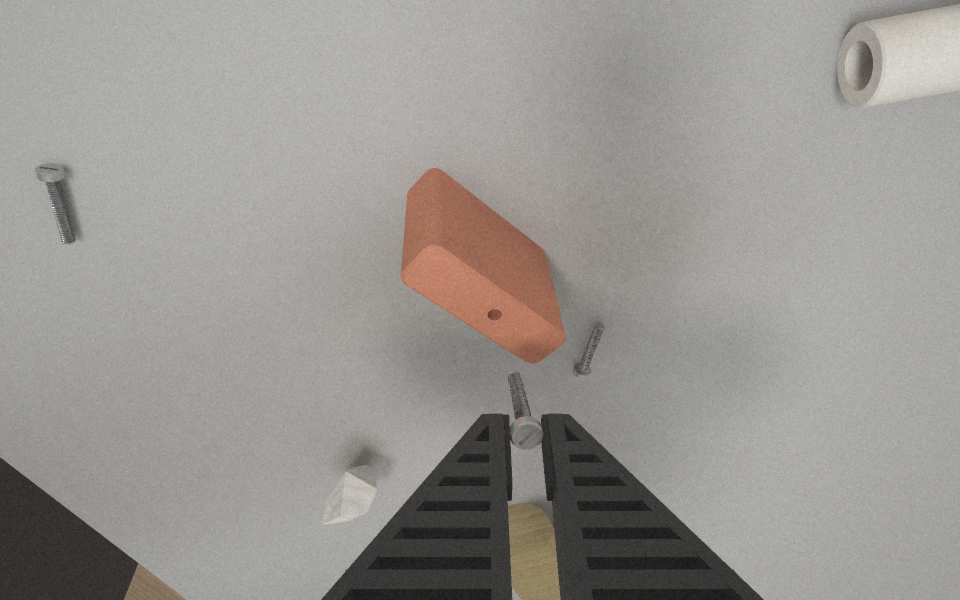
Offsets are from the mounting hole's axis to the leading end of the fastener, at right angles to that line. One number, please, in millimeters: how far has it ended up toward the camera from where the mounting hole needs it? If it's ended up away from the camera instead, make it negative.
-3 mm

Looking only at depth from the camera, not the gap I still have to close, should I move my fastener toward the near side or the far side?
Toward the near side.

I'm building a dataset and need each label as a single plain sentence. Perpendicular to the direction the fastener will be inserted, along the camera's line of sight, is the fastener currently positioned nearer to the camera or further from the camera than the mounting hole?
It is positioned further from the camera.

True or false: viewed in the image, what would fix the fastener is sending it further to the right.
False

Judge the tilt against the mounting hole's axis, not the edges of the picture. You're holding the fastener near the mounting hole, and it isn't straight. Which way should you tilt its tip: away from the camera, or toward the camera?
toward
